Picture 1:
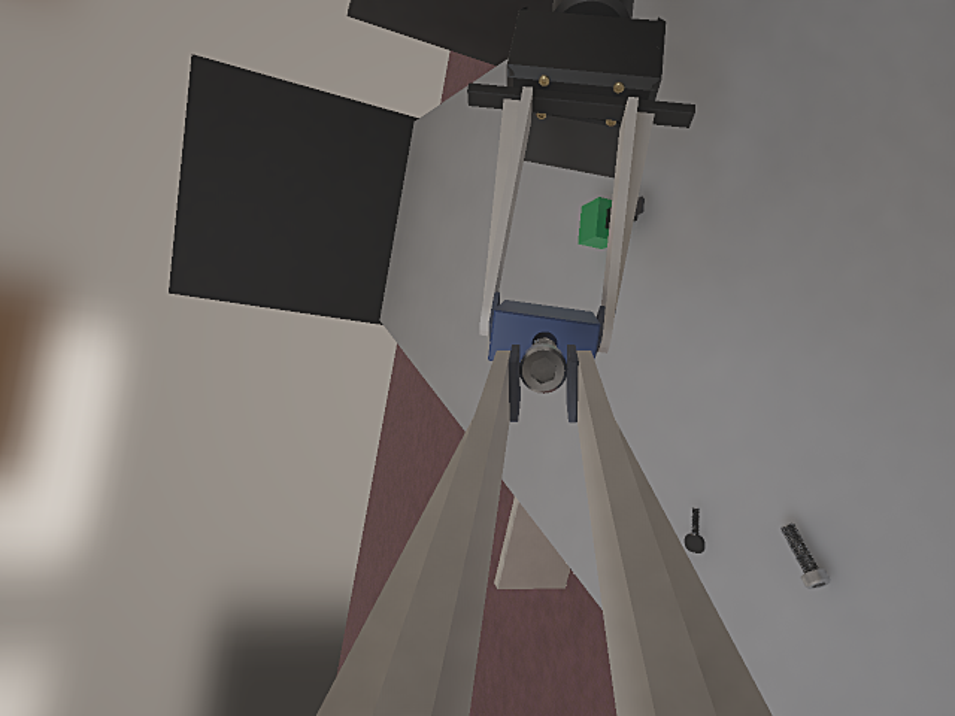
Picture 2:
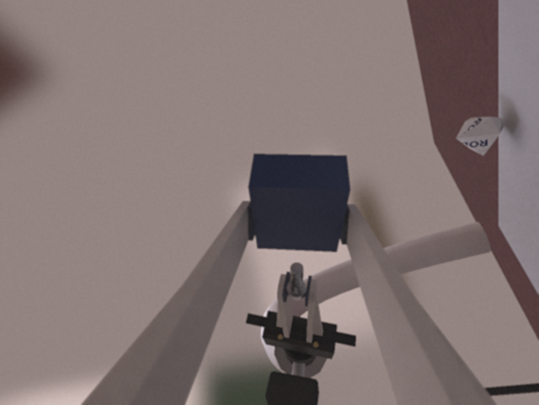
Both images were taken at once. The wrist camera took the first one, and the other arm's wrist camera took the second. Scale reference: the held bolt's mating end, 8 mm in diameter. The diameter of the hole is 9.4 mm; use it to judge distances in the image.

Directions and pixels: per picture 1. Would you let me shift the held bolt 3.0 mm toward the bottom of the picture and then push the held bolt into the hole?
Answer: Yes. It's already straight, so go ahead.
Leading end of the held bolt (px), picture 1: (543, 349)
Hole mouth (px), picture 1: (544, 344)
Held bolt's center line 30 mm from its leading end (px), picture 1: (543, 369)
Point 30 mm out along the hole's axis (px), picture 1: (543, 359)
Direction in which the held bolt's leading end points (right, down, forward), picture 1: [0.12, -0.18, 0.98]
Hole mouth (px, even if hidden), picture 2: (298, 234)
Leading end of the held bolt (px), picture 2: (296, 267)
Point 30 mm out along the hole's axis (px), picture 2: (297, 263)
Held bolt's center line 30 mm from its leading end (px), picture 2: (296, 290)
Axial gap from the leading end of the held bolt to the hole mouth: 29.5 mm
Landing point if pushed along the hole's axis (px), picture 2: (297, 239)
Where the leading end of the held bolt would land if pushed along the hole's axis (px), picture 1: (545, 336)

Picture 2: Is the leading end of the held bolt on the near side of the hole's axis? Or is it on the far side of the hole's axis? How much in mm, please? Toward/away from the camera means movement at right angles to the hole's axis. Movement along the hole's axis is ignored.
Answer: Near side, 3.0 mm

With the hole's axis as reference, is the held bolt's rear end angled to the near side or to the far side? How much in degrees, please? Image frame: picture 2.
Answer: 0°
